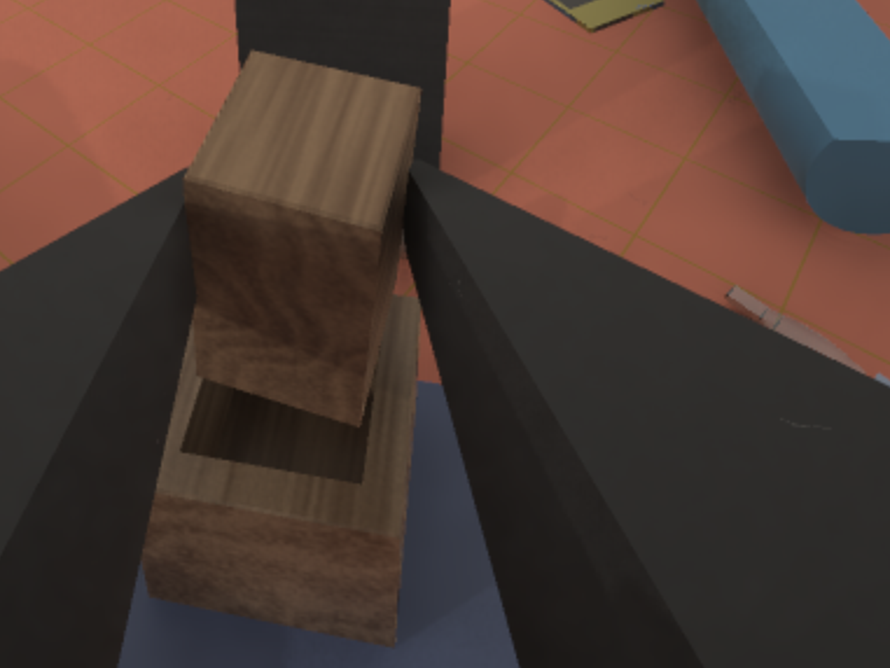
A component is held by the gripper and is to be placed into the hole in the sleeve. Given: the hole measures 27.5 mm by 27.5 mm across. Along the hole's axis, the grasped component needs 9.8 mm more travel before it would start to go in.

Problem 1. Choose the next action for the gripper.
Tilt the component's rear end 3° left and 5° away from the camera, pivoting on its bottom. Twist it 6° counterclockwise, as seen from its rear end. Shift the component 2.5 mm left and 2.4 mm towards the camera. Then push it straight in.
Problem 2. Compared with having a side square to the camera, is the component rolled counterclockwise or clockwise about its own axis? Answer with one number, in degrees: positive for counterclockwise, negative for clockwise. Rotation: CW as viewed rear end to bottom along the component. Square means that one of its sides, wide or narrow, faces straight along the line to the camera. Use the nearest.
-15
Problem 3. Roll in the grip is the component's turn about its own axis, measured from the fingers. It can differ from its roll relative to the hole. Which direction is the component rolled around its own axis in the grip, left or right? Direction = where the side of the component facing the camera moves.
Left
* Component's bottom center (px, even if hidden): [301, 327]
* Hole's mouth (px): [288, 382]
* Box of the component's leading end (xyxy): [200, 245, 392, 425]
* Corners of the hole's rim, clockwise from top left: [227, 298], [383, 321], [362, 484], [179, 451]
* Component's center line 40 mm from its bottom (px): [308, 149]
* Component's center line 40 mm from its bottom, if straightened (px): [294, 132]
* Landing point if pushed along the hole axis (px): [303, 367]
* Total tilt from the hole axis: 5°
